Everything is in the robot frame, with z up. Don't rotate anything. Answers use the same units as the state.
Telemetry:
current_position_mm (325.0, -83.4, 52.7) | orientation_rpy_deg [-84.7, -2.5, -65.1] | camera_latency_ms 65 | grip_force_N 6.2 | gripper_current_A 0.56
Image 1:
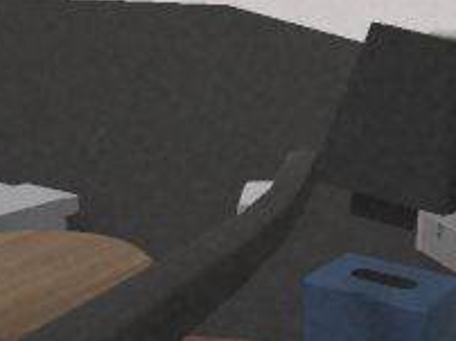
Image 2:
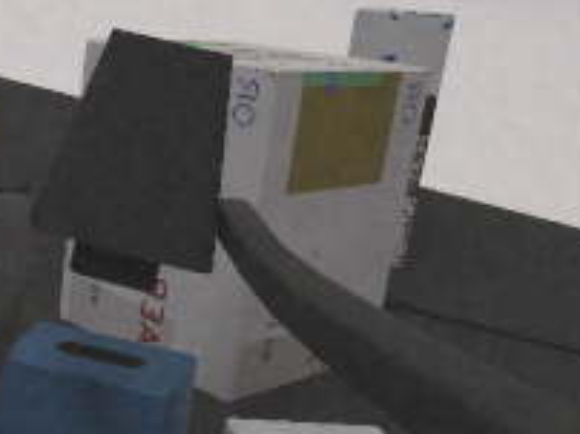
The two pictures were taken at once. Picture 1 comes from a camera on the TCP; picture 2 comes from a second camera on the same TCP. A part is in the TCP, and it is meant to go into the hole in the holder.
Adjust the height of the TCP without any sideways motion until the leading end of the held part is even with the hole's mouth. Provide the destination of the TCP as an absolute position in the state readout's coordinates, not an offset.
(325.0, -83.4, 40.3)
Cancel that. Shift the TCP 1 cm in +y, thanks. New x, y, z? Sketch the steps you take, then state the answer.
Now at (325.0, -83.4, 52.7)
Move by (0.0, 10.0, 0.0)
x: 325.0 + 0.0 = 325.0
y: -83.4 + 10.0 = -73.4
z: 52.7 + 0.0 = 52.7
=> (325.0, -73.4, 52.7)
